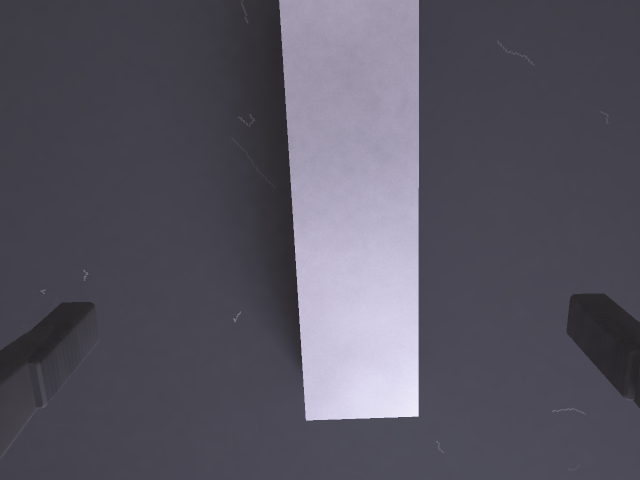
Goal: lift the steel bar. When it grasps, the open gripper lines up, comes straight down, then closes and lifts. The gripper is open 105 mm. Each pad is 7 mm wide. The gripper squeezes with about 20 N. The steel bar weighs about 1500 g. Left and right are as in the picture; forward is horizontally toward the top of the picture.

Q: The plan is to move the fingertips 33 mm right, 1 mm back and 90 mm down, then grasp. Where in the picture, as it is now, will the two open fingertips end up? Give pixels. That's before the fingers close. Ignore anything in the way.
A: [278, 221] and [561, 216]

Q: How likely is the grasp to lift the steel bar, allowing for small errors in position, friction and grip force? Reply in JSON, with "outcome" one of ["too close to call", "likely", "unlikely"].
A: {"outcome": "likely"}

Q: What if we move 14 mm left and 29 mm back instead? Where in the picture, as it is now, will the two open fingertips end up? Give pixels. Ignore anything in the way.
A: [55, 431] and [494, 425]

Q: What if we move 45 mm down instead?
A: [154, 258] and [507, 252]

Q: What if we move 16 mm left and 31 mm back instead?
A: [45, 439] and [482, 434]

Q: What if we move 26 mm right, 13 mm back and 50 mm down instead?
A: [245, 292] and [582, 286]

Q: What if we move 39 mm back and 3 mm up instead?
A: [111, 477] and [551, 472]
